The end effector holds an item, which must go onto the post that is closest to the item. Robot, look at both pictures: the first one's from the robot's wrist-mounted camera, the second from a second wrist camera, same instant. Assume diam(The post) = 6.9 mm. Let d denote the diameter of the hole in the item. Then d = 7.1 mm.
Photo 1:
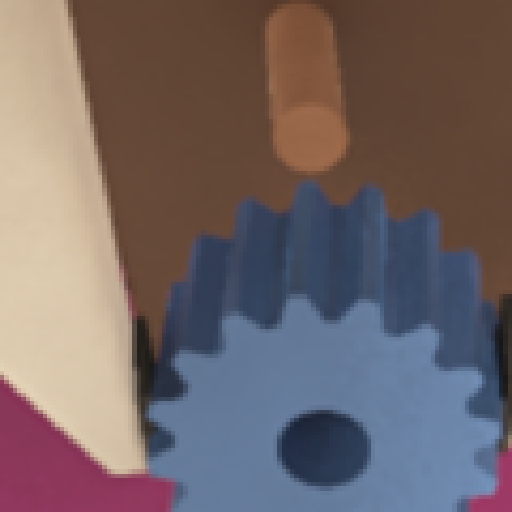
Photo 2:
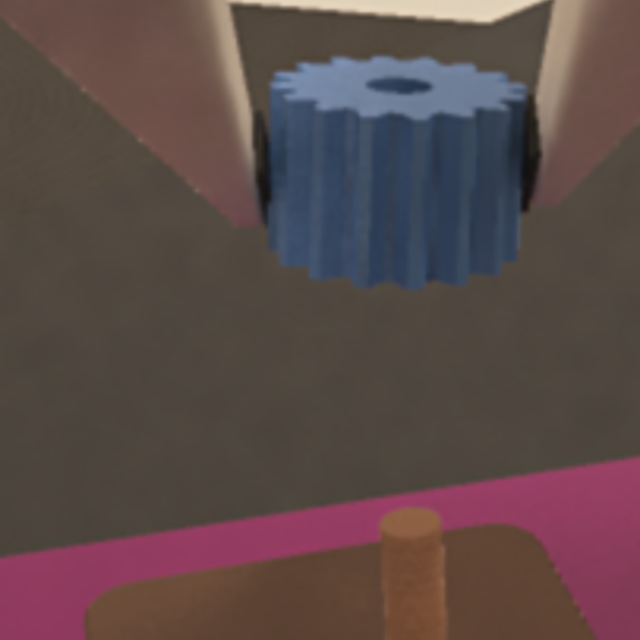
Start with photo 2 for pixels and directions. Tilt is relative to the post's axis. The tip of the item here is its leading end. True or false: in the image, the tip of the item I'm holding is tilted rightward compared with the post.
False

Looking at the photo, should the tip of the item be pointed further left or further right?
It should be pointed further right.

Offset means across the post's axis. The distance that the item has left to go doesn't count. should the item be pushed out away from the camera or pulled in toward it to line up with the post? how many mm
pulled in toward the camera, 0.8 mm
